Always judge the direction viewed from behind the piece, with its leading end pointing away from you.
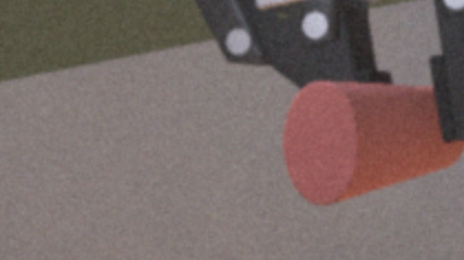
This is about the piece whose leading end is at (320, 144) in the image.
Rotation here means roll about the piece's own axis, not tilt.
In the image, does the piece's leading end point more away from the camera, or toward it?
toward

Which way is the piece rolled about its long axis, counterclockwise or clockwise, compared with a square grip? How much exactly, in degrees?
counterclockwise, 9°

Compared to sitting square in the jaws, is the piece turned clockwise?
no
